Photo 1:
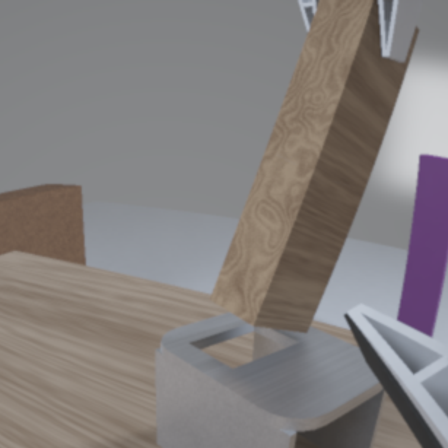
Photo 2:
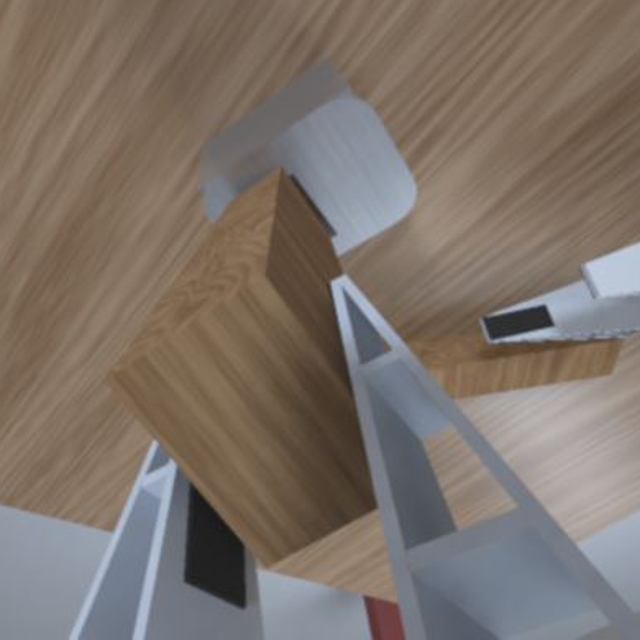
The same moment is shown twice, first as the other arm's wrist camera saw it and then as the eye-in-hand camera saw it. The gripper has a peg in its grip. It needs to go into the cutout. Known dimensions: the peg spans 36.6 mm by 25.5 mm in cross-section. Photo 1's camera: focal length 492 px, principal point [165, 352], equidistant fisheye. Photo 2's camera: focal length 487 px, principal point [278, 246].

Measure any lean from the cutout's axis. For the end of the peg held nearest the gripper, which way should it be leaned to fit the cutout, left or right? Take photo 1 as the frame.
left
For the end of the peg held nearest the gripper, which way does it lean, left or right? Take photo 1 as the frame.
right
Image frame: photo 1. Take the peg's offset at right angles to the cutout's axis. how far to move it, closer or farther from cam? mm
closer, 7 mm
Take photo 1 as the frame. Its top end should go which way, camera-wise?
Toward the camera.
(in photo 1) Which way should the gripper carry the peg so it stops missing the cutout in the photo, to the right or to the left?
It should carry it to the left.
